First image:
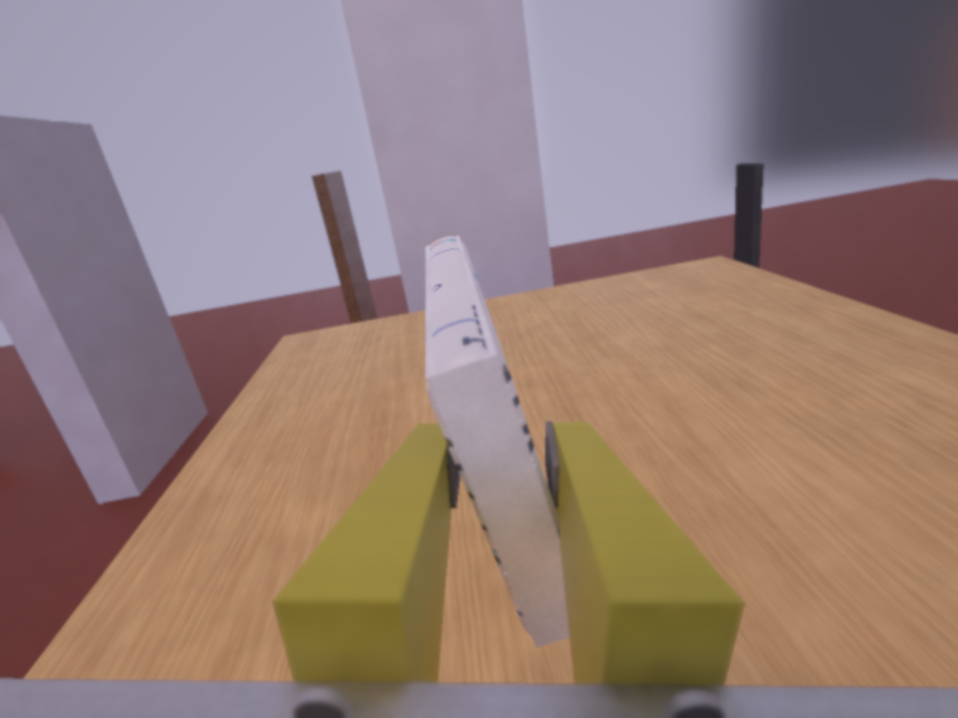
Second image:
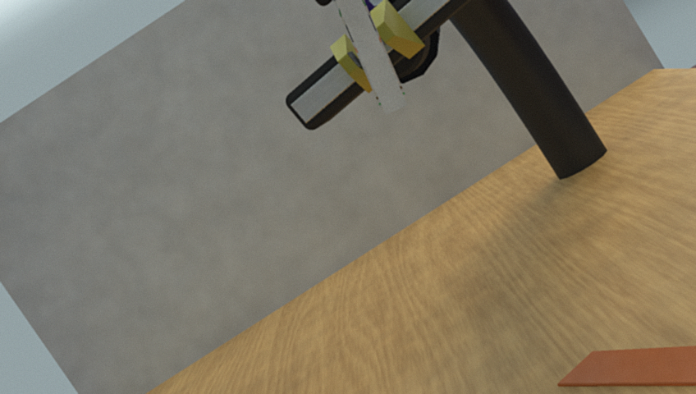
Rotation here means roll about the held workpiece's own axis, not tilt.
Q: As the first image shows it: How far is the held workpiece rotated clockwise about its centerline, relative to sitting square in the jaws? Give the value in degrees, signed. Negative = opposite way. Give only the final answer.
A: -16

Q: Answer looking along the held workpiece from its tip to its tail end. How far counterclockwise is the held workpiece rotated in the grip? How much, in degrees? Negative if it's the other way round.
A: -16

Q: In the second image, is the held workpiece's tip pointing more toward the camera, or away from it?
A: toward
